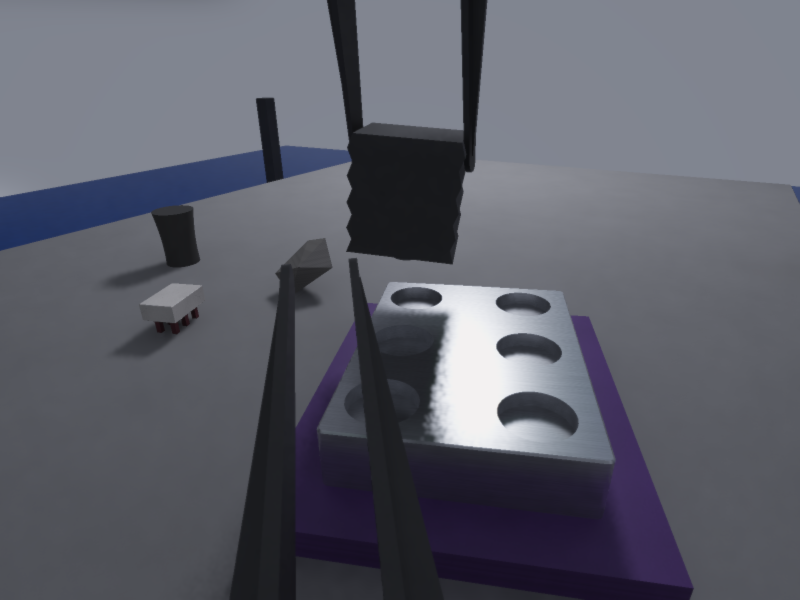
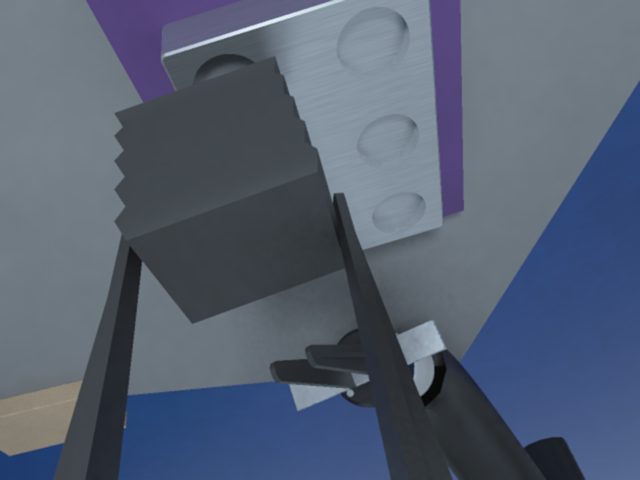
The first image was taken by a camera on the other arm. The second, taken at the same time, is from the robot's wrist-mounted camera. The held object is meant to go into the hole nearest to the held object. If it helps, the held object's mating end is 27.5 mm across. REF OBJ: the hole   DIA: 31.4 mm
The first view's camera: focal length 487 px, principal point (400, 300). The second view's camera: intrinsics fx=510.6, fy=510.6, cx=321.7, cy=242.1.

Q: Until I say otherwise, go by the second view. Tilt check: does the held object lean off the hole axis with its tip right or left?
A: left
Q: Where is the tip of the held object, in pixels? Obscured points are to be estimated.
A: (217, 127)
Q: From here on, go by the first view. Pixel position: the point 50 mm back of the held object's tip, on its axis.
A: (410, 168)
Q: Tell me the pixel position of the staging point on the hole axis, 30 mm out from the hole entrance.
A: (416, 250)
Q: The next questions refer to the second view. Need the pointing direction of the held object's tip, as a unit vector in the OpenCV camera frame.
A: [-0.27, -0.70, 0.66]
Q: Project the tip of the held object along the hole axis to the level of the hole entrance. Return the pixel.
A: (213, 92)
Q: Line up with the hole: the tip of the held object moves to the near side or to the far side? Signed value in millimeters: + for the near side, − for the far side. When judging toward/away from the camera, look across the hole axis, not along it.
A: 0.7
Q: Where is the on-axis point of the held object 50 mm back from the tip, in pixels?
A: (237, 213)
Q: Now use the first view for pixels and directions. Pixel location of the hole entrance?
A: (416, 297)
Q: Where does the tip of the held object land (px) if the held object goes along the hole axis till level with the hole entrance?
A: (405, 296)
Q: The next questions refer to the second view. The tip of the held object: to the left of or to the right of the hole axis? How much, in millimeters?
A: left, 7.2 mm
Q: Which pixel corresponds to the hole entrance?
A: (231, 89)
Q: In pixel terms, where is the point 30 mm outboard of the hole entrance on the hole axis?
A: (236, 129)
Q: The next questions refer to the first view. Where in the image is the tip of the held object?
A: (404, 255)
